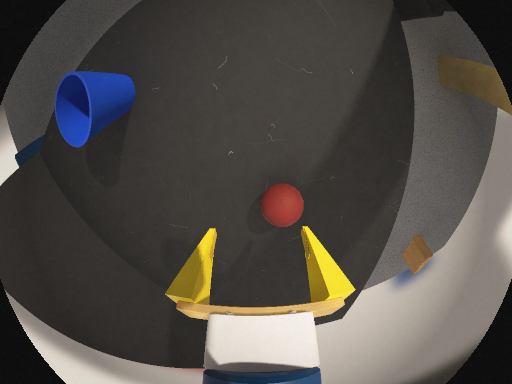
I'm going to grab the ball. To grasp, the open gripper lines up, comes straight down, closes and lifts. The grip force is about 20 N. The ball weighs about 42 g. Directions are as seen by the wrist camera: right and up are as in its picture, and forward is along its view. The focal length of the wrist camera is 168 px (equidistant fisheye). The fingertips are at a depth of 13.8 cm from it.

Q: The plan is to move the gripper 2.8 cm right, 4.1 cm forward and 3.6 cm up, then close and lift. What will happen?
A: A finger catches its edge, and pushes it aside.

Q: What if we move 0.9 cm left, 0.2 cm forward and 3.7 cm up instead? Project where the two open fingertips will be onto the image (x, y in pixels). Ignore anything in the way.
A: [205, 187] and [290, 185]

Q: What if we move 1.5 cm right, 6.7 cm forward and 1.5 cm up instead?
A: [240, 206] and [299, 205]
